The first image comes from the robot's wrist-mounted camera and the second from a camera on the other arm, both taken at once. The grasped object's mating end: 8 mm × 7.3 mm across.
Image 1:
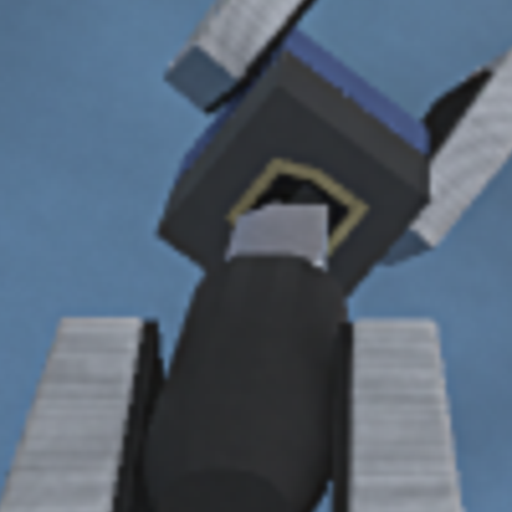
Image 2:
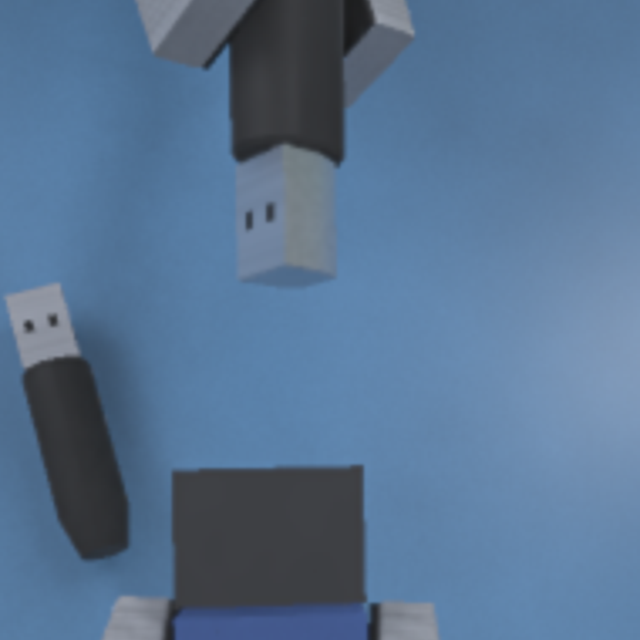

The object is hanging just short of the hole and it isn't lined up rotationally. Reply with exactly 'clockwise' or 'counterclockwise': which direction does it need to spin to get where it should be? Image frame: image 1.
clockwise

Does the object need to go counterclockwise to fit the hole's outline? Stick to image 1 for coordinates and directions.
No

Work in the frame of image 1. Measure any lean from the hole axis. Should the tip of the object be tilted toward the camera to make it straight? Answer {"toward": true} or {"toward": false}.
{"toward": false}

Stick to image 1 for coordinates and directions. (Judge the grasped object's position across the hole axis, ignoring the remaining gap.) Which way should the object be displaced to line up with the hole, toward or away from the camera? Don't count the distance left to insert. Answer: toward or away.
away
